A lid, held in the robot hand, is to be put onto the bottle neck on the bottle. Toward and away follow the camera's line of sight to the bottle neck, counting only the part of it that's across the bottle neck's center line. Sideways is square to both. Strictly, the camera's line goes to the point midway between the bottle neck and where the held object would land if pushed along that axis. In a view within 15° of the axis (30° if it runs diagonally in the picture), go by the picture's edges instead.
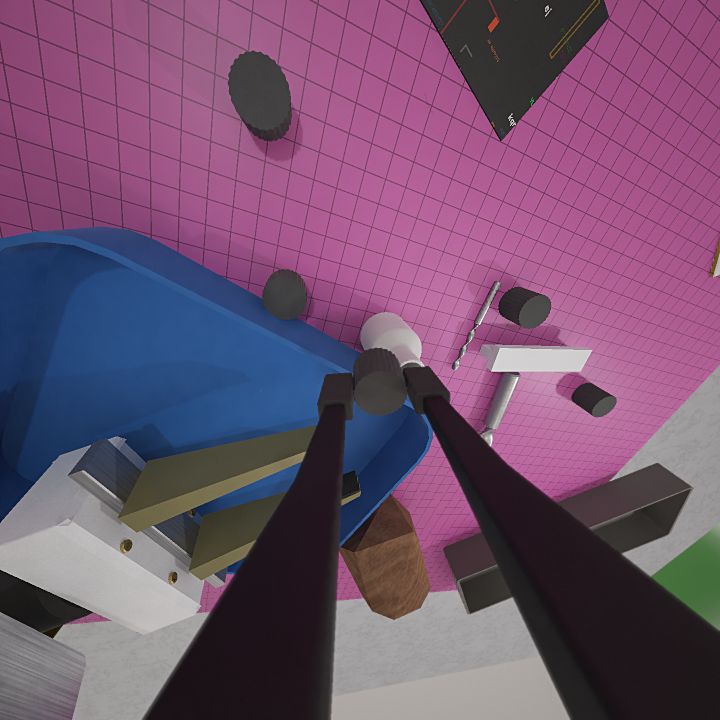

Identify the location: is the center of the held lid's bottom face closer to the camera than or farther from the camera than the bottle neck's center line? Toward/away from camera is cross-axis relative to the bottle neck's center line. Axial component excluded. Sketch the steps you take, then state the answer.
Leading end at [376, 368], bottle neck at [410, 374]
Gap along the axis ≈ 2.9 mm
Pushed straight on, it lands at [374, 365]
Its miss has a component of 25.3 px closer to the camera
Scale that way ≈ 1.95 px/mm
Offset = 25.3 / 1.95 = 13.0 mm
Answer: Closer
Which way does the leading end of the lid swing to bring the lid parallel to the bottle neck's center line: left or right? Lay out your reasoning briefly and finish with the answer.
Leading end at [376, 368]
10 mm back along its center line: [378, 382]
If it were straight, that would be at [382, 381]
The difference has a component of 3.7 px left
At about 2.69 px/mm, that's 3.7 / 2.69 = 1.4 mm
Its back end leans asin(1.4 / 10) = 8° that way, so its leading end points right
Answer: Left
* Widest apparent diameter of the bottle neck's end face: 33 px
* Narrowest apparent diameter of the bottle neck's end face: 26 px
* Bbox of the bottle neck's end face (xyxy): [394, 359, 425, 387]
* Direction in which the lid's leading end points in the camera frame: [-0.03, -0.48, 0.88]
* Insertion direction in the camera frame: [-0.19, -0.47, 0.86]
